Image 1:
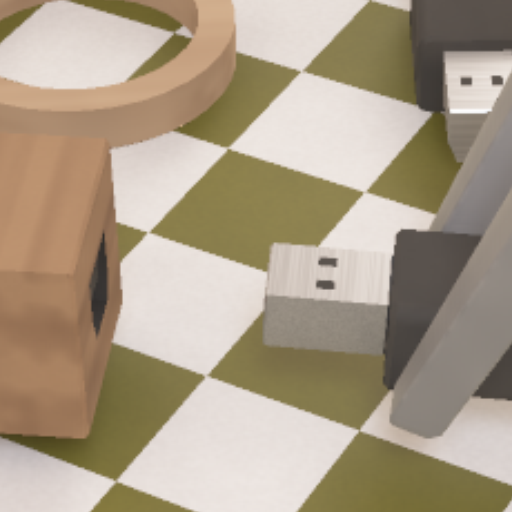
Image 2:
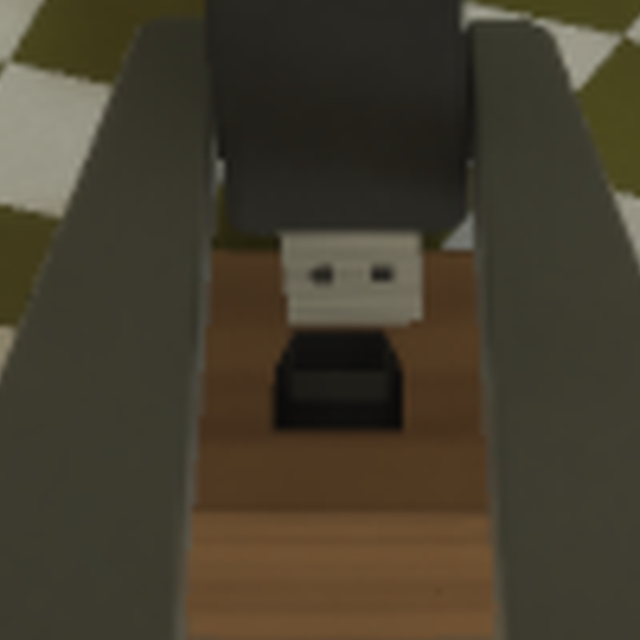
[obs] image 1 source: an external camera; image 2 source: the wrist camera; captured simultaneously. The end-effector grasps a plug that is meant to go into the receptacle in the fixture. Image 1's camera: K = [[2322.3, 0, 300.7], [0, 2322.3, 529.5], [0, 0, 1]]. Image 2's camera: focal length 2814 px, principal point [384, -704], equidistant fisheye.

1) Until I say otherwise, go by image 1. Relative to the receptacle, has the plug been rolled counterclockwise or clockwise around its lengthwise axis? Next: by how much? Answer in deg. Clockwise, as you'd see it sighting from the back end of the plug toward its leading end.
0°
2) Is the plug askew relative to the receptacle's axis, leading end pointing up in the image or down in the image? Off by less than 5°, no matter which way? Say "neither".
neither
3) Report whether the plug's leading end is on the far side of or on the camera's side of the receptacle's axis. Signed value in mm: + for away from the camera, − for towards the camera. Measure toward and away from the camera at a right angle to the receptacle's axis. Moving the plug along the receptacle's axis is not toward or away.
-1.7
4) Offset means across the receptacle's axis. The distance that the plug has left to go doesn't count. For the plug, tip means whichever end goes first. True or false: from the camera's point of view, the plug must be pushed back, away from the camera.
True
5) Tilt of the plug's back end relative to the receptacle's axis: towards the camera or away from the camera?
Away
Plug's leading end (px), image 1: [266, 297]
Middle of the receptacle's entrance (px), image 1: [99, 288]
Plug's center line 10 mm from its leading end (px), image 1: [368, 306]
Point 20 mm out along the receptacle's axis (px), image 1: [301, 300]
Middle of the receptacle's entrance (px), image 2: [338, 380]
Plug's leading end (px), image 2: [356, 275]
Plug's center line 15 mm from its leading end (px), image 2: [345, 135]
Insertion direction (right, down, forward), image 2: [0.00, 0.76, 0.65]
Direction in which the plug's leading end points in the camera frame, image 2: [0.03, 0.80, 0.61]
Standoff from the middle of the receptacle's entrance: 16.7 mm
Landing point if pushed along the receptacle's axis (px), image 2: [357, 395]
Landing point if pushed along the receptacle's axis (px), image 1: [96, 287]
